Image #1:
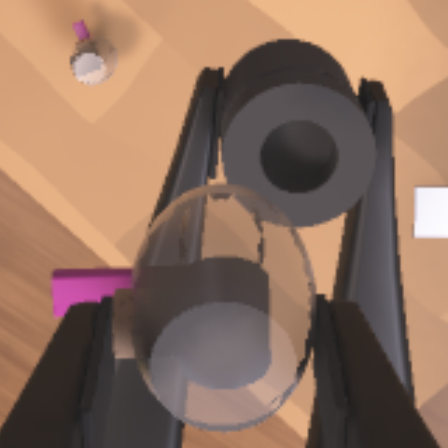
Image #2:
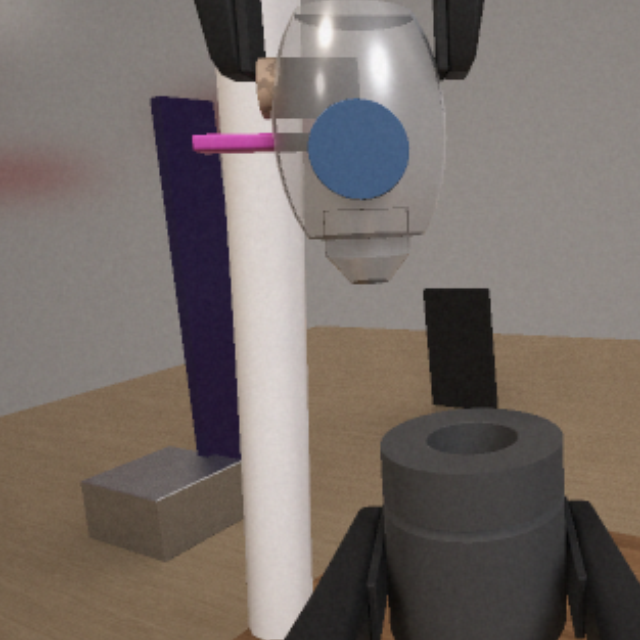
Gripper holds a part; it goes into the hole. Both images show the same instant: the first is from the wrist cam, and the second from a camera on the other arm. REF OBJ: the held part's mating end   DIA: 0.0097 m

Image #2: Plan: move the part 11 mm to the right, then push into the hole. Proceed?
Yes. It's already straight, so go ahead.
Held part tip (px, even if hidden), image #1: [221, 216]
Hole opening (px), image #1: [299, 156]
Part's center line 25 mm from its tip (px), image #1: [223, 337]
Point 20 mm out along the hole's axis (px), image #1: [313, 222]
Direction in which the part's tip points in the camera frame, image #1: [-0.02, -0.22, 0.97]
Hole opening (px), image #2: [472, 436]
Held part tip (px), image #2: [370, 281]
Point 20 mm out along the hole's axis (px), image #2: [465, 272]
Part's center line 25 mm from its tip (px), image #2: [357, 59]
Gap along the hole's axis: 19 mm
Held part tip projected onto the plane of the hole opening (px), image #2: [379, 442]
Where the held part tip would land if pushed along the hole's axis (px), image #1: [220, 153]
